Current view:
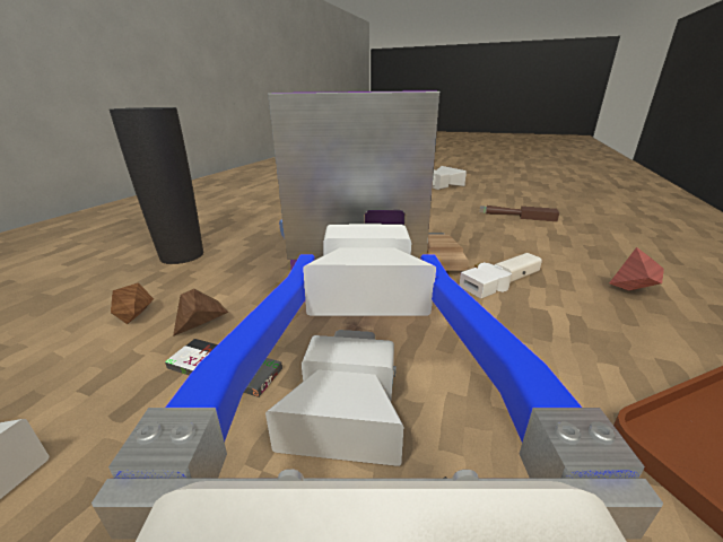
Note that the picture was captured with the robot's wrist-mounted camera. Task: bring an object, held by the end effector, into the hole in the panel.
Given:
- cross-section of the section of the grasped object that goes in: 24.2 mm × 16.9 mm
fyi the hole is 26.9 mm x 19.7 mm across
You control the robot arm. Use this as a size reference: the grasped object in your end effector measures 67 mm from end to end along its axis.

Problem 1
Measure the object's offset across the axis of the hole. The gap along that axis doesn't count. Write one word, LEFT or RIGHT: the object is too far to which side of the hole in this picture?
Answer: LEFT
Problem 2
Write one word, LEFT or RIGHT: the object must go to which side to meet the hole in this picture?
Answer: RIGHT
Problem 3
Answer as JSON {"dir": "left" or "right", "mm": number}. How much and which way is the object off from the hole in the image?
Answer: {"dir": "left", "mm": 13}
